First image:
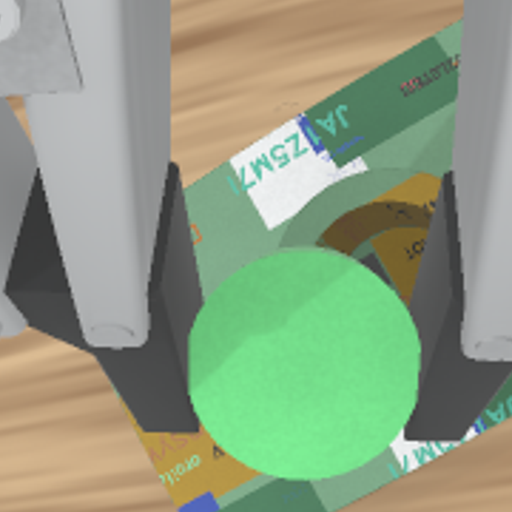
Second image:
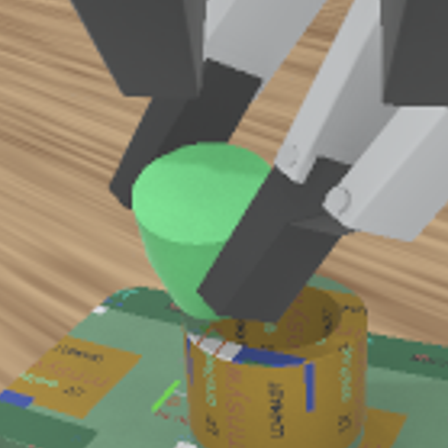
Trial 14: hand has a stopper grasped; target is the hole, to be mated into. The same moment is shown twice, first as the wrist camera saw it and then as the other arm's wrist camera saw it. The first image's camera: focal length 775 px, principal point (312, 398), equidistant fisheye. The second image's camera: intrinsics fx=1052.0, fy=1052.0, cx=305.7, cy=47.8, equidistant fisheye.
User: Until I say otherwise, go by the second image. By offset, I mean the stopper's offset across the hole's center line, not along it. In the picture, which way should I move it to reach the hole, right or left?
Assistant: right
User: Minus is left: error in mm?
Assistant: -12.4 mm
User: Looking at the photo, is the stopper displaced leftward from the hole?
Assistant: Yes
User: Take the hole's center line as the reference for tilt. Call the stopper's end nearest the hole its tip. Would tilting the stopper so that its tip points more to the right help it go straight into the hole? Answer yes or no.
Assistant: no
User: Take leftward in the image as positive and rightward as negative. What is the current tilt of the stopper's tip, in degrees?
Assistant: -3°
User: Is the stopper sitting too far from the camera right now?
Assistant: Yes
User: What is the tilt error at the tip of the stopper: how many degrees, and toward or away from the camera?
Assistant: 19° away from the camera
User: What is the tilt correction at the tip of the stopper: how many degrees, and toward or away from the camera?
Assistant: 19° toward the camera
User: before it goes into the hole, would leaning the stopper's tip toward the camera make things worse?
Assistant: no
